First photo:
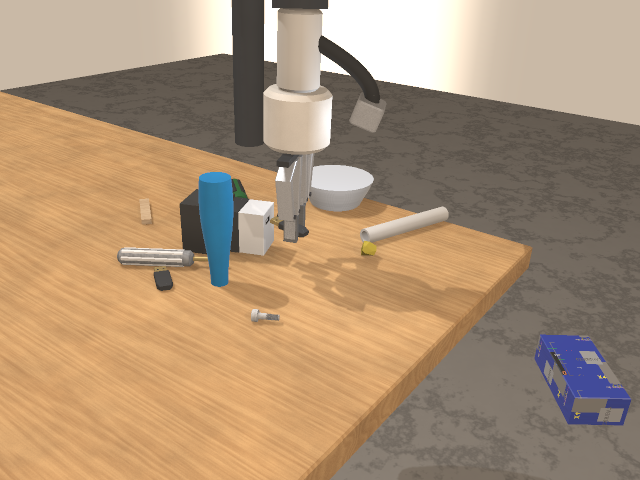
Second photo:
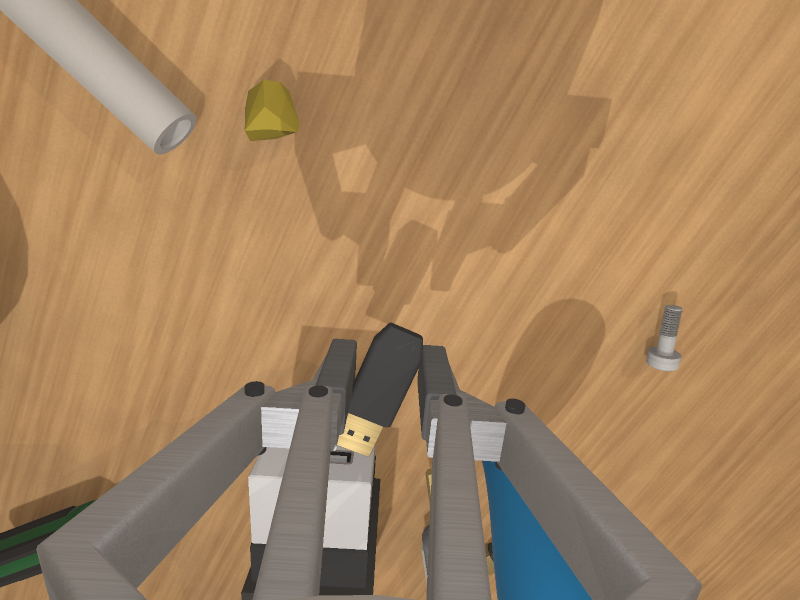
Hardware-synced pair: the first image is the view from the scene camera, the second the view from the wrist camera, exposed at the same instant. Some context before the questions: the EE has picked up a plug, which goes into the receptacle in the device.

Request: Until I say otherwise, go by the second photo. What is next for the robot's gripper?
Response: Tilt the plug's tail end 20.6 degrees left and 6.2 degrees closer to the camera, pivoting on its leading end. Move the plug 6 mm left and 6 mm farther from the camera. Then guide it straight in.

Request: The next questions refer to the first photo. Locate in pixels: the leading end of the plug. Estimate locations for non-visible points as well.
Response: (273, 219)

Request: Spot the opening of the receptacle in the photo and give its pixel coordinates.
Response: (267, 220)

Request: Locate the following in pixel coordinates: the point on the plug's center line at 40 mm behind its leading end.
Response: (304, 233)

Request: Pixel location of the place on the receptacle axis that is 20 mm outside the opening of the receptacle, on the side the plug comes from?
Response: (285, 222)

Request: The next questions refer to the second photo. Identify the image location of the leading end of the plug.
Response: (352, 447)

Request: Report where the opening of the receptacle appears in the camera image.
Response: (332, 456)

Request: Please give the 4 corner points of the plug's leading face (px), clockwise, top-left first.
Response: (335, 436), (369, 450), (369, 457), (333, 444)

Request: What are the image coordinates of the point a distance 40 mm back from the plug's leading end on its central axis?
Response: (403, 335)

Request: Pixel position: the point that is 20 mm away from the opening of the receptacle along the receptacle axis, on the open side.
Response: (333, 405)

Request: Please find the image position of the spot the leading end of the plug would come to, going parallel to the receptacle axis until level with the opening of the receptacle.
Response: (351, 469)

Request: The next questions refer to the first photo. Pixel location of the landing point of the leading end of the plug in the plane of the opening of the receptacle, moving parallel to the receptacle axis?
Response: (265, 218)

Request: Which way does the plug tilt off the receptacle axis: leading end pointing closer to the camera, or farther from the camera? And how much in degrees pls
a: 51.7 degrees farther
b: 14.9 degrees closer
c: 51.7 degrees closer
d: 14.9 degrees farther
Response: d

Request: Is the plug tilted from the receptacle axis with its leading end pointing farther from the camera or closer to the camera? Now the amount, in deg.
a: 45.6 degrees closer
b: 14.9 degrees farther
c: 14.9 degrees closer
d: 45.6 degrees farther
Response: b
